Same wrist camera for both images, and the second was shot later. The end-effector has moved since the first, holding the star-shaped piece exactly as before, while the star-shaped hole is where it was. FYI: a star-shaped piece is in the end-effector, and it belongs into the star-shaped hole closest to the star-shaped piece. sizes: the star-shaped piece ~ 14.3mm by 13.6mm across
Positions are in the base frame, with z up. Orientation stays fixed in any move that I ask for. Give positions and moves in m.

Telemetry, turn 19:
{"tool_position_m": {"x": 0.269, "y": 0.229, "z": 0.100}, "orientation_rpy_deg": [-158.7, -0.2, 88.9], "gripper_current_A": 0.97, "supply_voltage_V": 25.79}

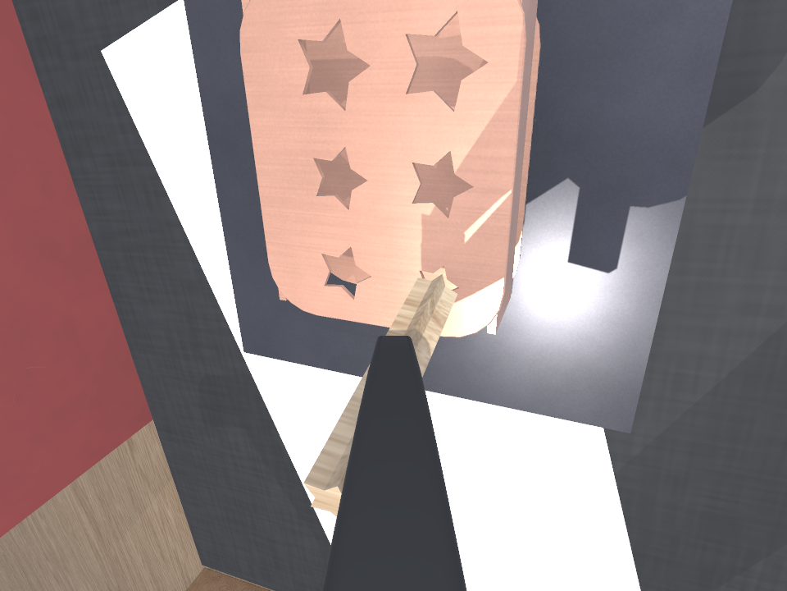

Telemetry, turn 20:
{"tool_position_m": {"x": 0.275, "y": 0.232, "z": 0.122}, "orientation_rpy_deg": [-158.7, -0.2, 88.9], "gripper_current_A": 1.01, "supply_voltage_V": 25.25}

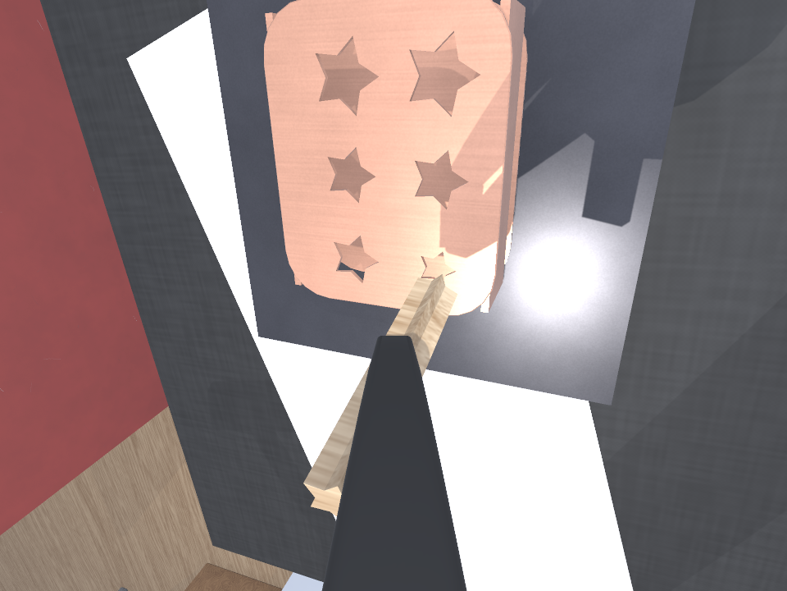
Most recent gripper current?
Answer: 1.01 A
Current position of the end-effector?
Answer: {"x": 0.275, "y": 0.232, "z": 0.122}
